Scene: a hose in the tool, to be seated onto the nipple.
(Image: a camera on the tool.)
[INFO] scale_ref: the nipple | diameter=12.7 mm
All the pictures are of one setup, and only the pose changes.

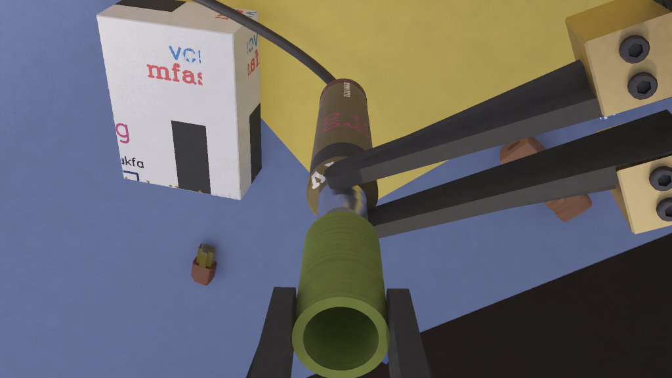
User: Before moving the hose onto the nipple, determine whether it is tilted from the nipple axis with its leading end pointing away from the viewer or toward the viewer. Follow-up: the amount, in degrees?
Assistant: 0°
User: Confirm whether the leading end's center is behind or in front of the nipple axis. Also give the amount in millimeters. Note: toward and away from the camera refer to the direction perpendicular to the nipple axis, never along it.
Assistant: 0 mm
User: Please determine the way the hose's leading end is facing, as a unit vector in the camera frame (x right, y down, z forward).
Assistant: [0.01, -0.37, 0.93]

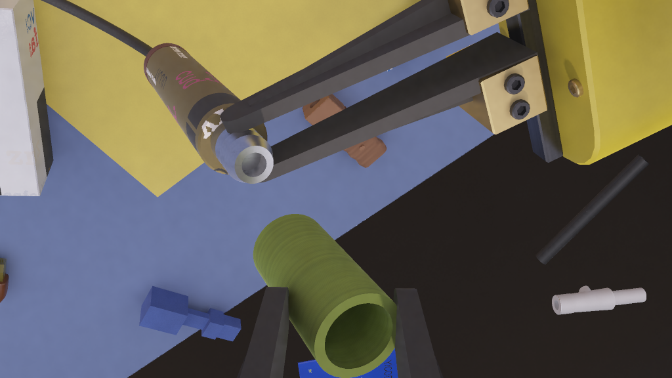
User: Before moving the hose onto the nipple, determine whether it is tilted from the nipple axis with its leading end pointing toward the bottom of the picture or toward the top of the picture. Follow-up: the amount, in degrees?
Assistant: 1° down
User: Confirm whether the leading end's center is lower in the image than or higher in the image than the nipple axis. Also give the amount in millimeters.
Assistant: 12 mm lower
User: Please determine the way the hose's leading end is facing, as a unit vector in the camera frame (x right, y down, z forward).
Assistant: [-0.40, -0.35, 0.85]
